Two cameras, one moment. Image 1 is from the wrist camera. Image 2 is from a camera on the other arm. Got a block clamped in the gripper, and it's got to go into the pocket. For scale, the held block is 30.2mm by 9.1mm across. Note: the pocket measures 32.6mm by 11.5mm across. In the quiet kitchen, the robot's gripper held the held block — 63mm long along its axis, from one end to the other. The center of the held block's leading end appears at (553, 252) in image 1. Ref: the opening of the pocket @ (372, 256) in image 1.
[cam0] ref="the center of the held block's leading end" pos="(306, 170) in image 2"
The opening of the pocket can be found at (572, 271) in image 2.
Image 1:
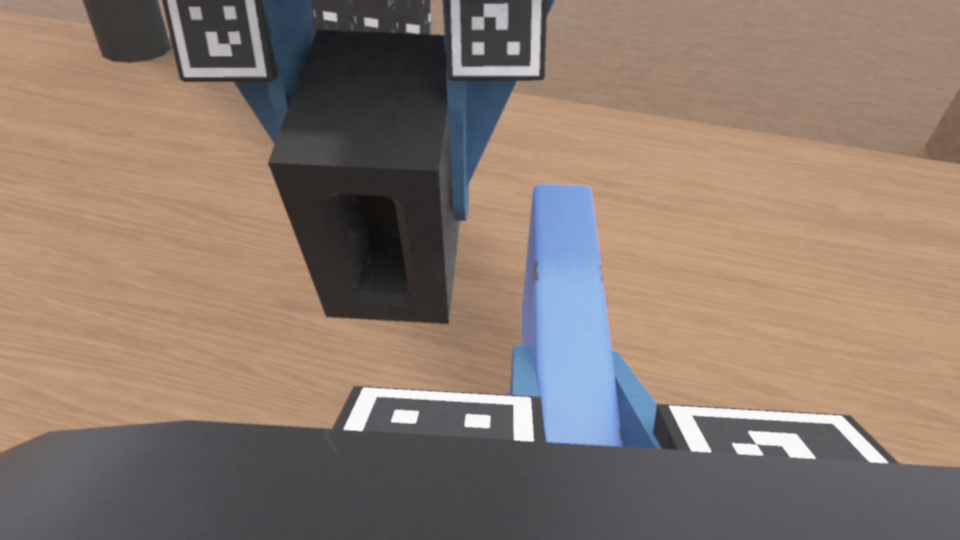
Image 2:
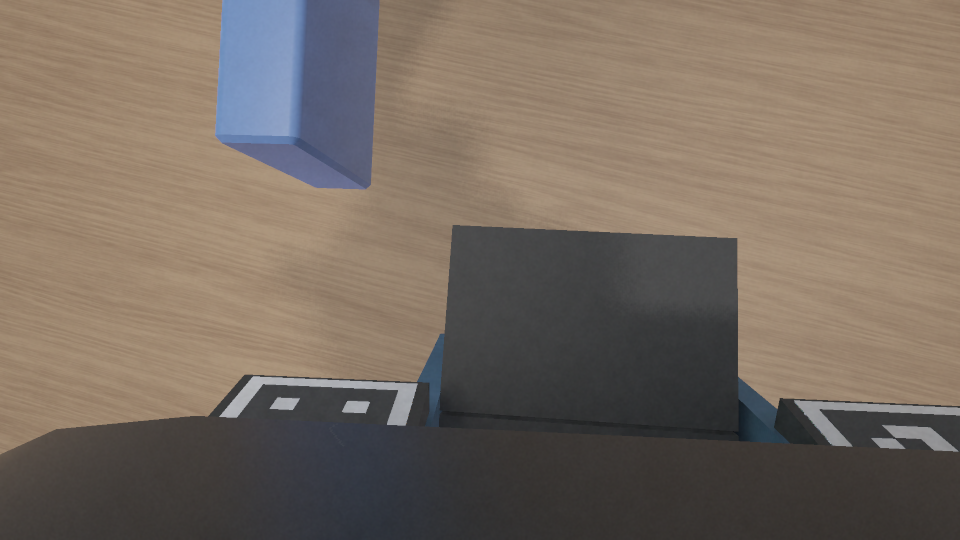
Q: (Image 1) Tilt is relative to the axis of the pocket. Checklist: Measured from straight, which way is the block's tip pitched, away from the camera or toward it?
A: The tip is pitched 8° away from the camera.
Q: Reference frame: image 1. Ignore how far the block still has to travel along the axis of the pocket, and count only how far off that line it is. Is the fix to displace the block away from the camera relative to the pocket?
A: Yes
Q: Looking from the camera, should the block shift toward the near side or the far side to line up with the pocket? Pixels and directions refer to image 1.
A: Far side
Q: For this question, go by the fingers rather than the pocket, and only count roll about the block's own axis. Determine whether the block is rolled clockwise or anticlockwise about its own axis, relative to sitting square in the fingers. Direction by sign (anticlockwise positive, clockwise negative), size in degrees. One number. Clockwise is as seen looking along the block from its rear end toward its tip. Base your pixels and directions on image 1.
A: 0
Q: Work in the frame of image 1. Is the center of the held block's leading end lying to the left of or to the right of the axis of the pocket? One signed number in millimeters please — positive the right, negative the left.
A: +33
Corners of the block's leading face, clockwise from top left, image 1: (537, 184), (587, 186), (565, 307), (524, 305)
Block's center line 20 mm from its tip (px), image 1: (557, 345)
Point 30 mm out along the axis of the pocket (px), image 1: (344, 393)
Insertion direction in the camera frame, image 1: [0.06, -0.81, 0.58]
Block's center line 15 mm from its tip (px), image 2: (312, 52)
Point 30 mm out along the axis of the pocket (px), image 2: (580, 77)
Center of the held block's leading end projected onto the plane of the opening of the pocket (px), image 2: (299, 236)
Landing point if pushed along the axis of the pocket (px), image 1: (552, 214)
